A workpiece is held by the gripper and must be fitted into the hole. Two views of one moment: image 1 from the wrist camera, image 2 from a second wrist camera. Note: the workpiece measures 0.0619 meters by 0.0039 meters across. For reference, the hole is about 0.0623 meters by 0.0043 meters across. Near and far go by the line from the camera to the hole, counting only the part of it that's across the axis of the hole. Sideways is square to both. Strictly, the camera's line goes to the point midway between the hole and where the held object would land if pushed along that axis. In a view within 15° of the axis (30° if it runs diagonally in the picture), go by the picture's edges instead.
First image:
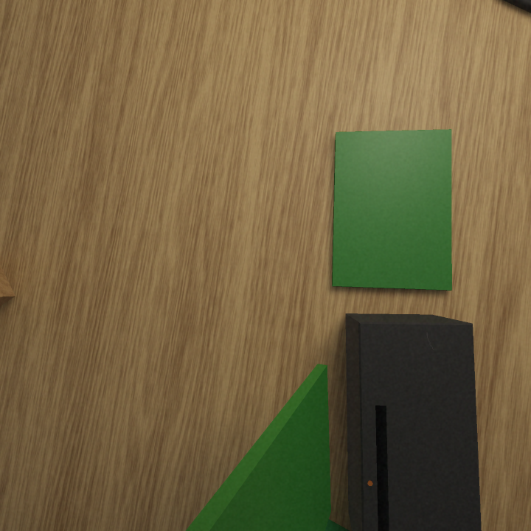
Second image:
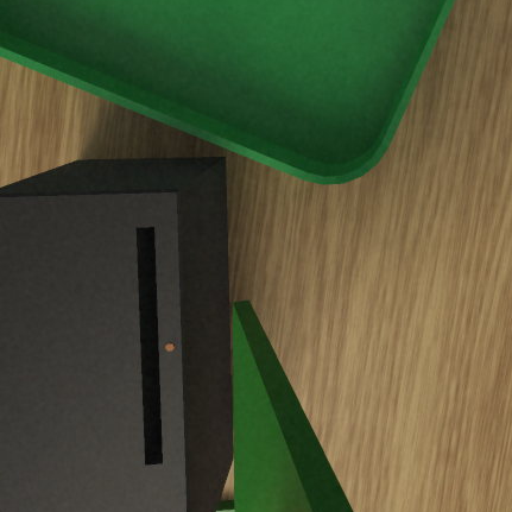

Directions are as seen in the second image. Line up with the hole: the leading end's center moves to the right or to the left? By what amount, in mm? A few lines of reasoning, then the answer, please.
Leading end at (241, 428), hole at (149, 347)
Gap along the axis ≈ 5.7 mm
Pushed straight in, it lands at (247, 412)
Its miss has a component of 117.0 px to the right
Scale that way ≈ 3.94 px/mm
Offset = 117.0 / 3.94 = 29.7 mm
Answer: 29.7 mm left
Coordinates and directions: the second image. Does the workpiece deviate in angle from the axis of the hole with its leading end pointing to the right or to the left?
left
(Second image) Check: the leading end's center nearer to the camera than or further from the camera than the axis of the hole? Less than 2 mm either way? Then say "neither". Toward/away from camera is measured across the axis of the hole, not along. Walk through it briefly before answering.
The second image: leading end at (241, 428), hole at (149, 347)
The first image: leading end at (324, 438), hole at (382, 483)
Let g be the gap along the axis, d the offset away from the second image's camera, and s the offset to the right in the second image
s ≈ 29.7 mm
In the second image it looks 4.4 mm out along the axis: 0.58 g + 0.81 d - 0.13 s = 4.4
In the first image it looks -19.4 mm out along the axis: 0.53 g - 0.56 d - 0.64 s = -19.4
Solving: g = 5.7 mm, d = 6.1 mm
Answer: further
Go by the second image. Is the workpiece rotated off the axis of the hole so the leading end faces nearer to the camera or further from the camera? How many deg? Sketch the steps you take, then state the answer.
Leading end at (241, 428)
20 mm back along its center line: (253, 474)
If it were straight, that would be at (218, 498)
The difference has a component of 28.0 px nearer to the camera
At about 4.68 px/mm, that's 28.0 / 4.68 = 6.0 mm
Its tail end leans asin(6.0 / 20) = 17° that way, so its leading end points further from the camera
Answer: 17° further
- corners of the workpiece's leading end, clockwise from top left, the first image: (317, 363), (327, 365), (331, 511), (321, 507)
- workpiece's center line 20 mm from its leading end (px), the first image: (308, 472)
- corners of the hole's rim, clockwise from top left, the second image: (136, 227), (154, 227), (162, 463), (145, 465)
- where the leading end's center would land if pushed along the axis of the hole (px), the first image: (323, 431)
